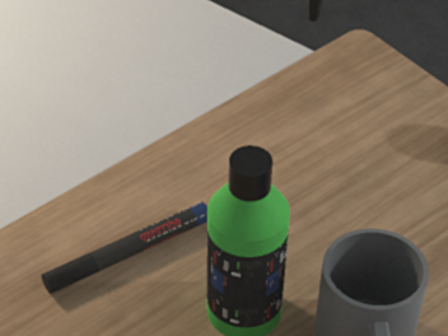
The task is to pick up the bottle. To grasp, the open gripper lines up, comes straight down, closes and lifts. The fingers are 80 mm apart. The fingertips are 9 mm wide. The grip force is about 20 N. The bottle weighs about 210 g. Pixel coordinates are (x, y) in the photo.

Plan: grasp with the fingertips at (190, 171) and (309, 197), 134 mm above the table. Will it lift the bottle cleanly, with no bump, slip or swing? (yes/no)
yes
